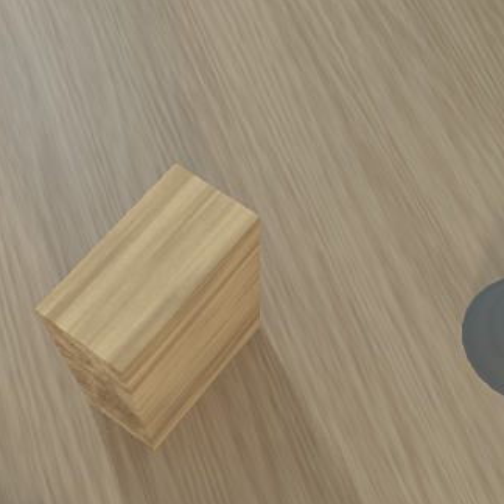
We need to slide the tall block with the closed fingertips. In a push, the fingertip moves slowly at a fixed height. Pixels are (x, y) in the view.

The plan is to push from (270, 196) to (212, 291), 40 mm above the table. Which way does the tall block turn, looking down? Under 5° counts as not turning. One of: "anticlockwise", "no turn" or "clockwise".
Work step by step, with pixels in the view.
In the view, it goes mostly down.
The center of mass is at (164, 318). Projected to the push's height, it's at (160, 301).
The push's line passes right of the center of mass.
Pushing down, right of the center of mass, turns it clockwise.
Answer: clockwise
